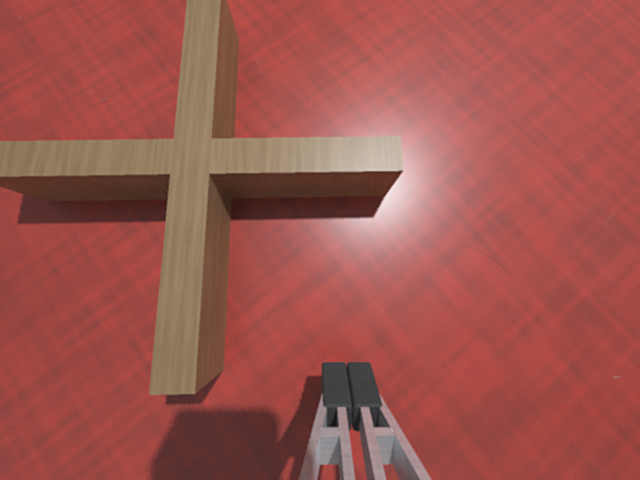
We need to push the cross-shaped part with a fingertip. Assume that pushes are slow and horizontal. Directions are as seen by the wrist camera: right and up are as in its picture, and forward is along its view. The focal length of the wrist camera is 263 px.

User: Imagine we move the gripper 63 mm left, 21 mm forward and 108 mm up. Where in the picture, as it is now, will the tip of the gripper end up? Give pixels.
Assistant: (192, 93)

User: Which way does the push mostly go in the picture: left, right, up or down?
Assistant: up

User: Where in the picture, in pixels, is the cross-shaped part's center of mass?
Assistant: (205, 171)

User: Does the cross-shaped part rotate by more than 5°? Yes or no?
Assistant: Yes

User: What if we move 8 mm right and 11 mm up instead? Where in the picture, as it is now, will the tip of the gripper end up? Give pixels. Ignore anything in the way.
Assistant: (369, 340)

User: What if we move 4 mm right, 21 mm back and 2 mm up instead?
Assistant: (370, 404)

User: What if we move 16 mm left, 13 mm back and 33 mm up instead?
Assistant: (294, 282)
